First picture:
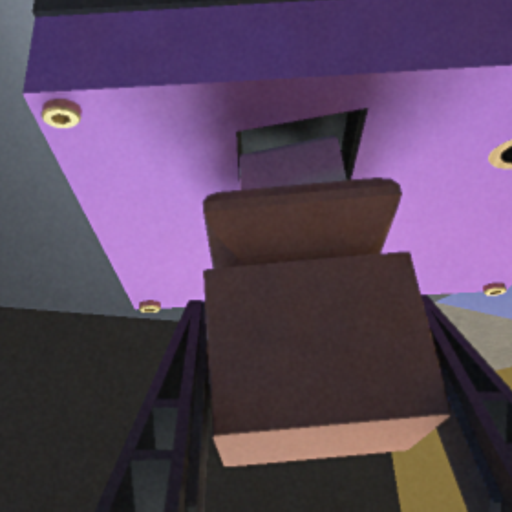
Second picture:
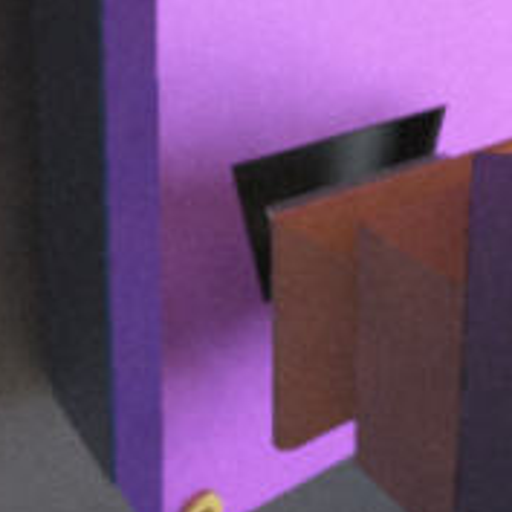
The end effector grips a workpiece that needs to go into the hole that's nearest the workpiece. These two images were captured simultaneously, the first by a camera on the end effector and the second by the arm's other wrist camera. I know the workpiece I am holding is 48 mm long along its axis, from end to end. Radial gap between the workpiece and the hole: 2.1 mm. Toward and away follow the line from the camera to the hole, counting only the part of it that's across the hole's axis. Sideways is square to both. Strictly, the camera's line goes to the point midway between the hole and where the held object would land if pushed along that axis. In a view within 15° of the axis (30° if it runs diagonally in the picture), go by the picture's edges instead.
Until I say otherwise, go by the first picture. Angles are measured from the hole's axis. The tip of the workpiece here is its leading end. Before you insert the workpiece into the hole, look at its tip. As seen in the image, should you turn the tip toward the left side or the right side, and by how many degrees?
The right side, 2 degrees
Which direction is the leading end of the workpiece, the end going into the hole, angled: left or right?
left
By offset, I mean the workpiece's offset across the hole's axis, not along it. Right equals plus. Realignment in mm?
3 mm
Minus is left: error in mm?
-3 mm
